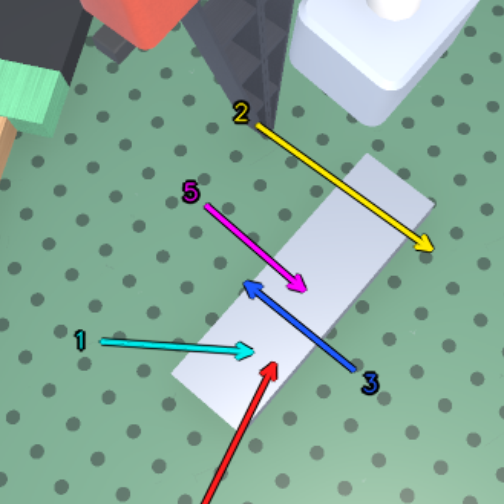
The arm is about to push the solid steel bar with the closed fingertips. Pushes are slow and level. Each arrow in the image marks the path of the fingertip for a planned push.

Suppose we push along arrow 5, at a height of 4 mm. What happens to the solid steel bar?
It slides along with almost no turn.
